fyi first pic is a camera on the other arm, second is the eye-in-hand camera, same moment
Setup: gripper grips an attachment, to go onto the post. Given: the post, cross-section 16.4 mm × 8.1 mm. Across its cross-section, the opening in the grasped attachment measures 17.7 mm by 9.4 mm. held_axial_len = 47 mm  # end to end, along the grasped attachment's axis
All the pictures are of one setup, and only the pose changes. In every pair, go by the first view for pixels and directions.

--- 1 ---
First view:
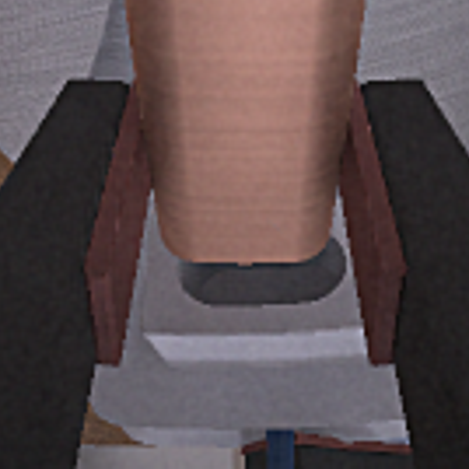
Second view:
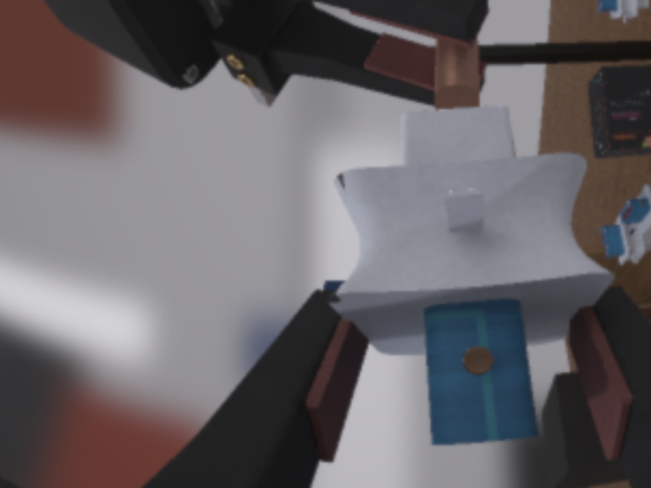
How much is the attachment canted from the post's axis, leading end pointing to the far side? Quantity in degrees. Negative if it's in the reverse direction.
-4
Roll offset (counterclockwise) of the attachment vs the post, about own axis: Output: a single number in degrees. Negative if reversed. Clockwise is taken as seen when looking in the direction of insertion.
0
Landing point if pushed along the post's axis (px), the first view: (262, 228)
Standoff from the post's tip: 9.4 mm

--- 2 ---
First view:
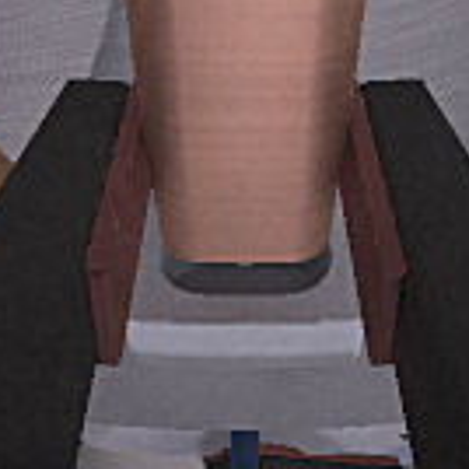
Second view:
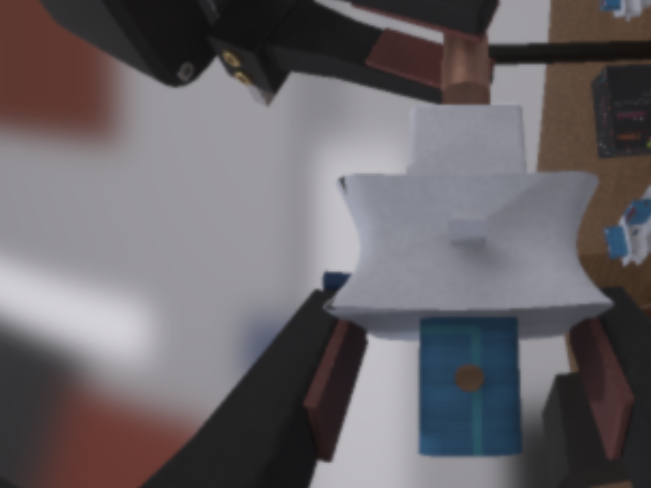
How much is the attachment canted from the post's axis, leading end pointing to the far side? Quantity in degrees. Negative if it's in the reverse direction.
0
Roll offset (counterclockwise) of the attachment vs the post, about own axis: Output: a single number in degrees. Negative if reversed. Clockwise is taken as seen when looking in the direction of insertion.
0
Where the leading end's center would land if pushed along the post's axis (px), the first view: (245, 228)
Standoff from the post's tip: 6.8 mm

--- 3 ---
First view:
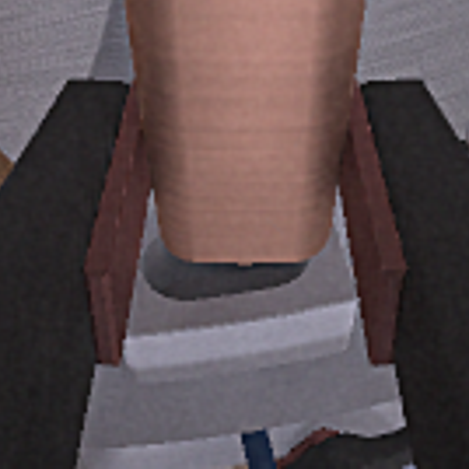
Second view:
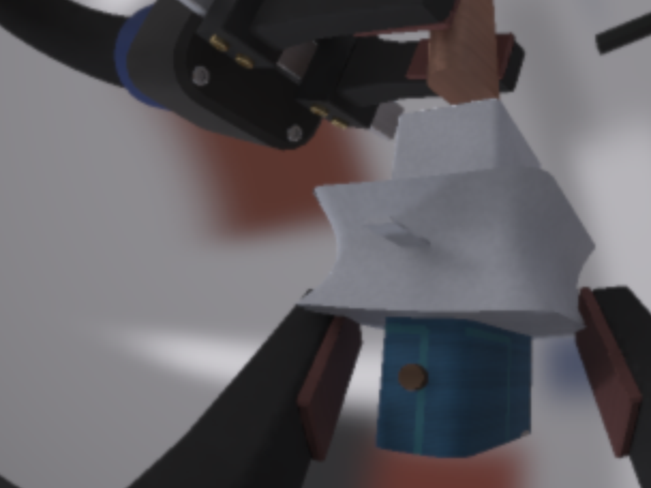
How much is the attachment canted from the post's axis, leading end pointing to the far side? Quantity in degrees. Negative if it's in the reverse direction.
+3
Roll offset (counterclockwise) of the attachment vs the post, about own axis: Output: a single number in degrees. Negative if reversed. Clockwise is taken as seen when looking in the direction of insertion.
-11
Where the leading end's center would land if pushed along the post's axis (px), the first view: (224, 221)
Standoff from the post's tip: 8.7 mm

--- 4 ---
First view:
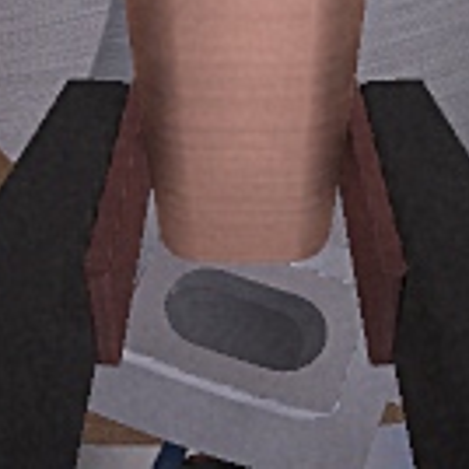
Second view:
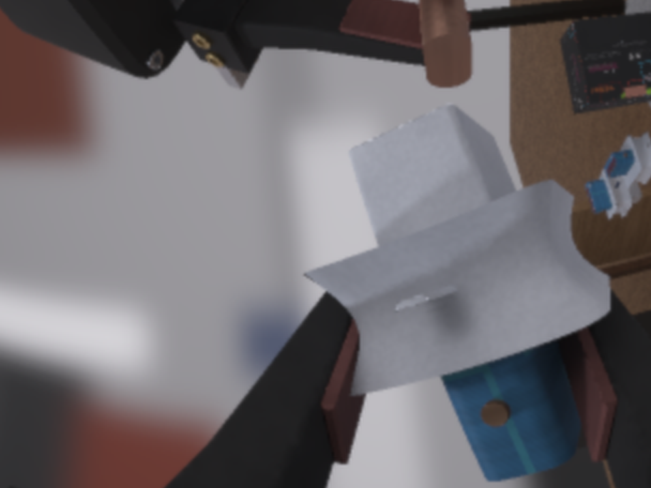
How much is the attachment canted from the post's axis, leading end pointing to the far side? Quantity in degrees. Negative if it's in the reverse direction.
-14
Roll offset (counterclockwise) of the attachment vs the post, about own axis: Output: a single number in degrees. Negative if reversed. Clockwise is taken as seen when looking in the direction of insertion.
+19
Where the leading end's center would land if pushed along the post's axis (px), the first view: (246, 268)
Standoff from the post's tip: 14.3 mm

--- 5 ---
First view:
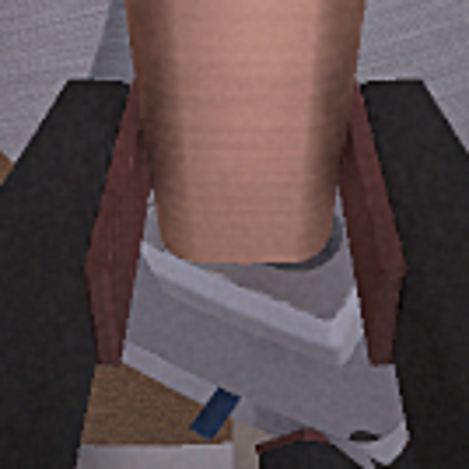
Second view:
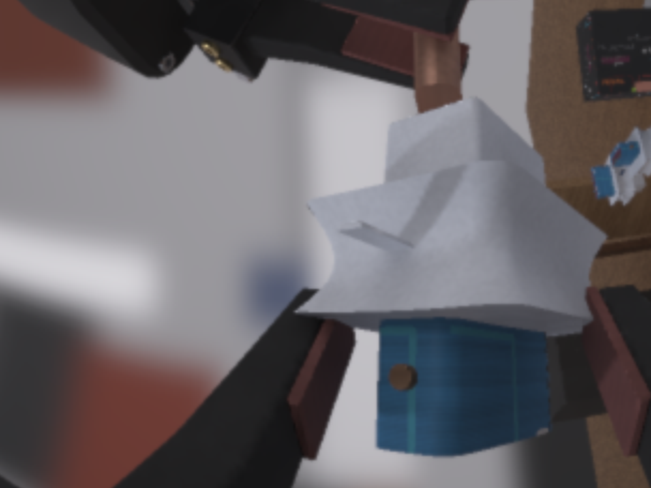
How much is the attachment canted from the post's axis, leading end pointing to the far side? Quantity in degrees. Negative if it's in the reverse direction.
+2
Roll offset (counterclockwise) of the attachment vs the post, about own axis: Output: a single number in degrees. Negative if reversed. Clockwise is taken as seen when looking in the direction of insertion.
+30
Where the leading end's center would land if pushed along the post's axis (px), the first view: (265, 185)
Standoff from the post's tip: 8.2 mm
